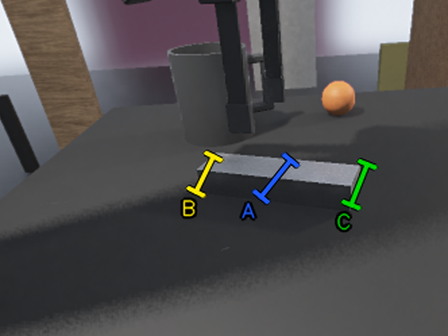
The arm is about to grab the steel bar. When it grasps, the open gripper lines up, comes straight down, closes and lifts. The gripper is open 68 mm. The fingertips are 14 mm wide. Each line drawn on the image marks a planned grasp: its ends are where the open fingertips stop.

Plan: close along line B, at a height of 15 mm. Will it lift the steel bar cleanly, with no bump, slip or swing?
No.
